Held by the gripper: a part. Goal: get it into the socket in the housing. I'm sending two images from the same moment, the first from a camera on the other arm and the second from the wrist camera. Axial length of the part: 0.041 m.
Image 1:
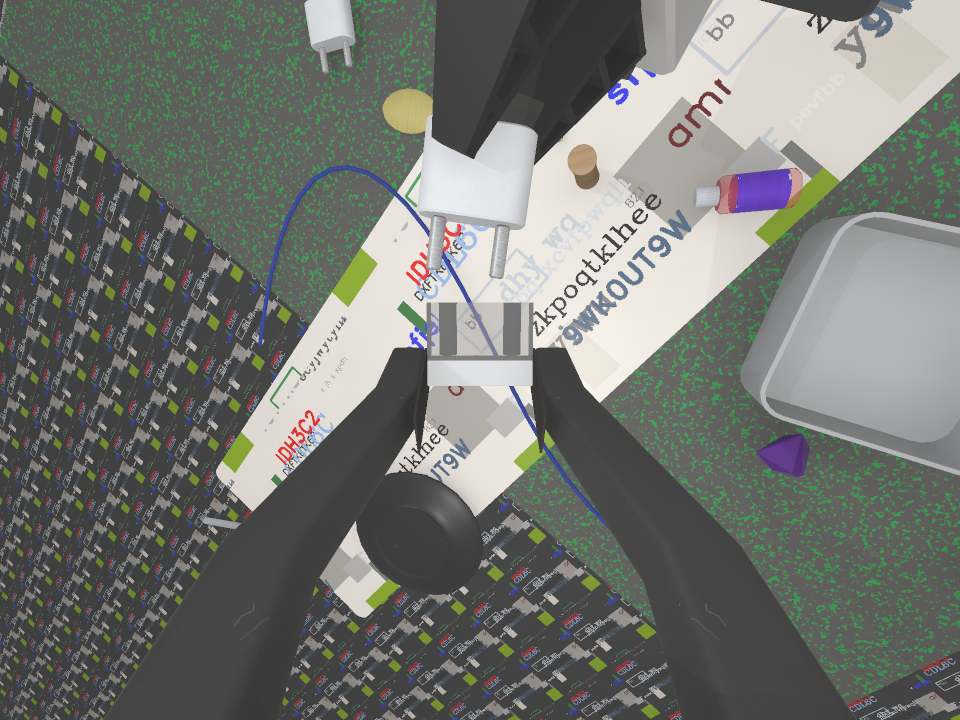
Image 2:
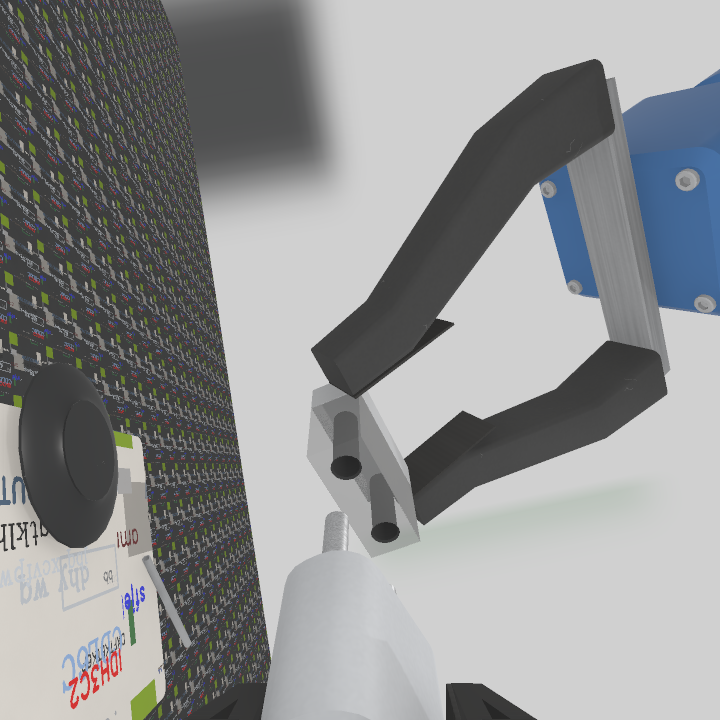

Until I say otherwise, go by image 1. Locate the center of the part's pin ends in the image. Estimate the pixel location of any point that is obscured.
(464, 274)

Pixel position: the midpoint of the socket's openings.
(479, 302)

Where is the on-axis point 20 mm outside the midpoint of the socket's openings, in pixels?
(479, 232)

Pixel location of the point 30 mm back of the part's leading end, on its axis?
(477, 169)

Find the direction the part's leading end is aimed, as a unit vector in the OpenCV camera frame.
[-0.13, 0.98, 0.16]

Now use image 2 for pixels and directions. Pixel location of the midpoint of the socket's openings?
(366, 501)

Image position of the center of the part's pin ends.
(361, 555)

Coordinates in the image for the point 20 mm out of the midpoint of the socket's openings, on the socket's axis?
(371, 588)

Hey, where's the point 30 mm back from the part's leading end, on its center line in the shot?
(362, 712)

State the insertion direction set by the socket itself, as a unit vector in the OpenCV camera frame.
[-0.03, -0.48, 0.88]

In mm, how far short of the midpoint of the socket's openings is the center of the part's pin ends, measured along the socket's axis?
8.4 mm

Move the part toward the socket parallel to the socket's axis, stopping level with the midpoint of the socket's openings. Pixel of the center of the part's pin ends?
(360, 522)

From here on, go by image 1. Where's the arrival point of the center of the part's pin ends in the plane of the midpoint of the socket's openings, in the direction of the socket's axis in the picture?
(464, 302)

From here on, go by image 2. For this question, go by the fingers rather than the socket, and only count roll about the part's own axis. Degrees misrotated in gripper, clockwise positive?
-28.3°

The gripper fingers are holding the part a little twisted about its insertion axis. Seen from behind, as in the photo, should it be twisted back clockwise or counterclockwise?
Clockwise

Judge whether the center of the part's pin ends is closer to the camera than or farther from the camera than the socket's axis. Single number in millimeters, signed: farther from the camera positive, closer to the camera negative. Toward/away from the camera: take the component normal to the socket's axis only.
5.5

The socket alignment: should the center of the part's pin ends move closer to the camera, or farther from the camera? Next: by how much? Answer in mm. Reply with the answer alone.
Closer, 5.5 mm

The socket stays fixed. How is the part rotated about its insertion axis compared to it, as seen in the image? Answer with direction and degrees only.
counterclockwise 3.7 degrees

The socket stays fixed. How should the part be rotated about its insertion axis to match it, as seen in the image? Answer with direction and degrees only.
clockwise 3.7 degrees

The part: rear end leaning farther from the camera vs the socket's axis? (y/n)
No

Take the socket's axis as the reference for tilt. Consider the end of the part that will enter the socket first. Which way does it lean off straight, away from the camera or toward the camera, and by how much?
Away from the camera, 7.5°

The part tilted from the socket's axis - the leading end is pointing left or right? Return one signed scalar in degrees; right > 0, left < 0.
1.4

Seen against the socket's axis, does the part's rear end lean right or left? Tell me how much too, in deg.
Left, 1.4°
